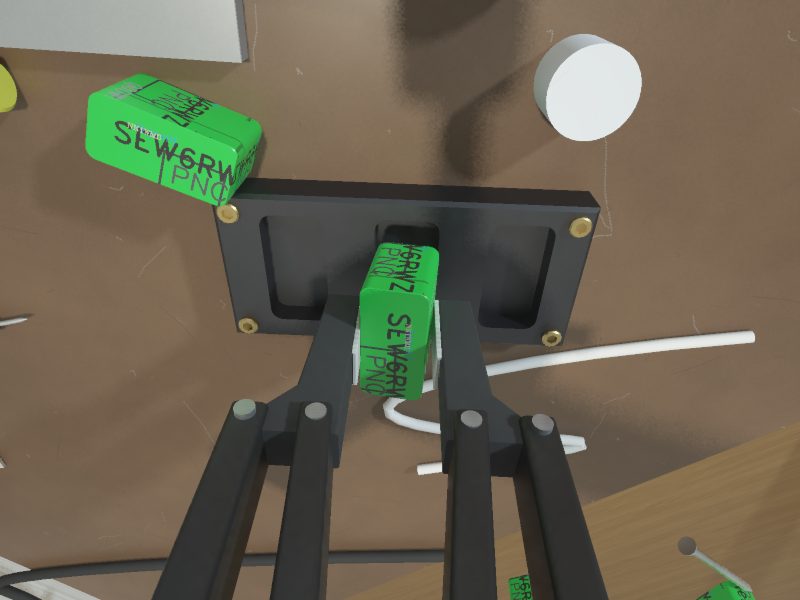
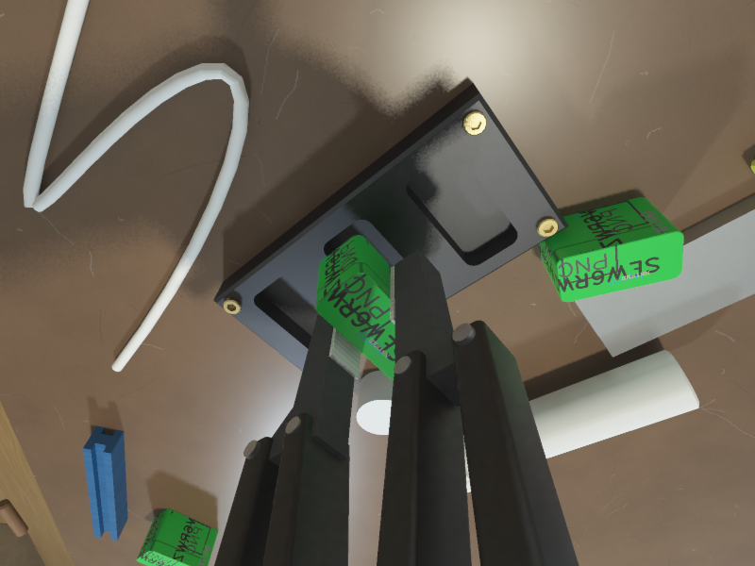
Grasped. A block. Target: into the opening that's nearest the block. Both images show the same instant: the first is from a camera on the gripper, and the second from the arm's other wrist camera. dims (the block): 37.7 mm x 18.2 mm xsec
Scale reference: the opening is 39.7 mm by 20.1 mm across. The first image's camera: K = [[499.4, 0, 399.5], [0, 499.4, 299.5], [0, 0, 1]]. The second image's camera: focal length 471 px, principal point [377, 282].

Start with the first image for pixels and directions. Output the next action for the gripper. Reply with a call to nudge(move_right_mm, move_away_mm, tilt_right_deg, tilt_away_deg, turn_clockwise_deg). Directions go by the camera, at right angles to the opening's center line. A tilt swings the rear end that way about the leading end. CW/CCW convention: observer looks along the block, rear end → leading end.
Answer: nudge(-0.4, -1.2, 7, 0, -1)

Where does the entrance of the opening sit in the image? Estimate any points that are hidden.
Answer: [405, 276]

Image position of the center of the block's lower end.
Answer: [405, 297]

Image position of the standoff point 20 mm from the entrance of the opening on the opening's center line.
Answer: [403, 312]

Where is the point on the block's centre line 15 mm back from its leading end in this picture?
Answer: [398, 326]

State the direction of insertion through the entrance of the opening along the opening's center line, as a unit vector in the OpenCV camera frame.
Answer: [0.03, -0.57, 0.82]

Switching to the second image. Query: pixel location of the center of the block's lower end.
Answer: [374, 286]

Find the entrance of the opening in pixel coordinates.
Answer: [378, 270]

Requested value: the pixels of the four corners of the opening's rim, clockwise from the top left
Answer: [318, 248], [363, 215], [434, 292], [391, 319]

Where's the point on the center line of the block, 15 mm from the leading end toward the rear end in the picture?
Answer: [377, 311]

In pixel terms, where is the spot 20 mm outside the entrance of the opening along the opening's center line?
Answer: [376, 305]

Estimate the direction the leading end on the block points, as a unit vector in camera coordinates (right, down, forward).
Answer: [-0.07, -0.50, 0.86]

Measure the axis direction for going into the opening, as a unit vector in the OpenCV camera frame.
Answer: [0.03, -0.57, 0.82]

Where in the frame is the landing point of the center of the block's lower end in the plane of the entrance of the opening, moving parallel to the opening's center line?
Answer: [375, 269]

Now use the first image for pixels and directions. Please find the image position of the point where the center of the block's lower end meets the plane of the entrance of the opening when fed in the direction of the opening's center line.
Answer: [406, 279]
